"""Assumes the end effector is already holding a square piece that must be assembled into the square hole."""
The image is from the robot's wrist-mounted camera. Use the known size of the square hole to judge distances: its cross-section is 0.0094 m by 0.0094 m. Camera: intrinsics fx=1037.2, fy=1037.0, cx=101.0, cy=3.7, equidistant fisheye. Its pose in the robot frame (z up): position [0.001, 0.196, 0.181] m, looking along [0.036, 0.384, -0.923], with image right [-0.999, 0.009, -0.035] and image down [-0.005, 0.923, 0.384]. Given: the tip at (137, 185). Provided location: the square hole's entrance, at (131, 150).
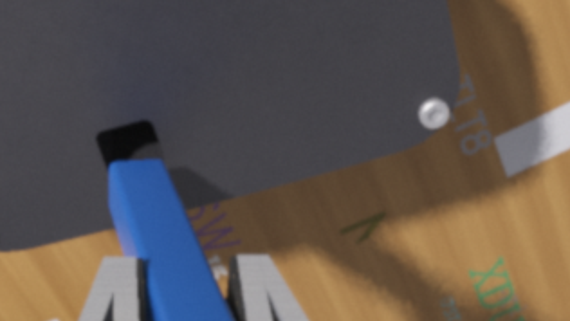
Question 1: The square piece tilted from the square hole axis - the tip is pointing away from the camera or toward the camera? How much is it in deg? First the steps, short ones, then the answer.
Tip at (137, 185)
30 mm back along its center line: (174, 287)
If it were straight, that would be at (135, 310)
The difference has a component of 20.3 px toward the camera
At about 6.03 px/mm, that's 20.3 / 6.03 = 3.4 mm
Its tail end leans asin(3.4 / 30) = 7° that way, so its tip points away from the camera
=> Away, 7°

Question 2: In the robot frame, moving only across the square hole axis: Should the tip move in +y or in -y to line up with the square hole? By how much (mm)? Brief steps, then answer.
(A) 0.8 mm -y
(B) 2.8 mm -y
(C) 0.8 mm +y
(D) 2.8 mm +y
Move right ≈ -1.0 mm, along [-1.00, 0.01, 0.00]
Move away from the camera ≈ -2.8 mm, along [0.01, 1.00, 0.00]
y: -1.0 × 0.01 + -2.8 × 1.0 = -2.8 mm
=> B

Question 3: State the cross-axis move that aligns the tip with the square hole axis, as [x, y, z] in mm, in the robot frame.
[1.0, -2.8, 0.0]

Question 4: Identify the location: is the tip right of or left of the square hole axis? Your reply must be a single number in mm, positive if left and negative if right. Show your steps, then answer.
Tip at (137, 185), square hole at (131, 150)
Gap along the axis ≈ 5.9 mm
Pushed straight in, it lands at (137, 165)
Its miss has a component of 6.5 px right
Scale that way ≈ 6.37 px/mm
Offset = 6.5 / 6.37 = 1.0 mm
=> -1.0

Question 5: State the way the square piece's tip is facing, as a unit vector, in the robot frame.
[0.16, 0.11, -0.98]

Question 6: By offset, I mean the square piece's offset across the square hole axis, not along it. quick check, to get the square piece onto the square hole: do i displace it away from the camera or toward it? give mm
toward the camera, 2.8 mm

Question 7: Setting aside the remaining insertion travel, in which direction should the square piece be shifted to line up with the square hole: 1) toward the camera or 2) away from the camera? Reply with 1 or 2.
1

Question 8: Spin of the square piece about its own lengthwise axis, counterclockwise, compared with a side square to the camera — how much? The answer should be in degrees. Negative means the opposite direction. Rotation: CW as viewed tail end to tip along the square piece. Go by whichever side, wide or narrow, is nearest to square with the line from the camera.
-19

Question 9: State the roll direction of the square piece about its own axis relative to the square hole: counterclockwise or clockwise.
Clockwise

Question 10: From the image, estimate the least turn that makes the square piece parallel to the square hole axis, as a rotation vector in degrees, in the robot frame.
[-6, 9, 0]

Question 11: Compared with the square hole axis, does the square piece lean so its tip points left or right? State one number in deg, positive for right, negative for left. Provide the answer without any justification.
-9

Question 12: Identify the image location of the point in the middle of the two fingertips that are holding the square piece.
(184, 283)

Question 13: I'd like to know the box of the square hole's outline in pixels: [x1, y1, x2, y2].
[93, 117, 168, 182]

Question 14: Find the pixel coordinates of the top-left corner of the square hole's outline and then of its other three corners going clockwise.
(93, 133), (151, 117), (168, 167), (111, 182)

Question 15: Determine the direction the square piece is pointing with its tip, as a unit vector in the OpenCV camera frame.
[-0.13, -0.27, 0.95]

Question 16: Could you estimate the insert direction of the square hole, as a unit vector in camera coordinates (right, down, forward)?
[0.03, -0.38, 0.92]

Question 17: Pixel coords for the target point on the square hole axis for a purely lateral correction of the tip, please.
(130, 170)
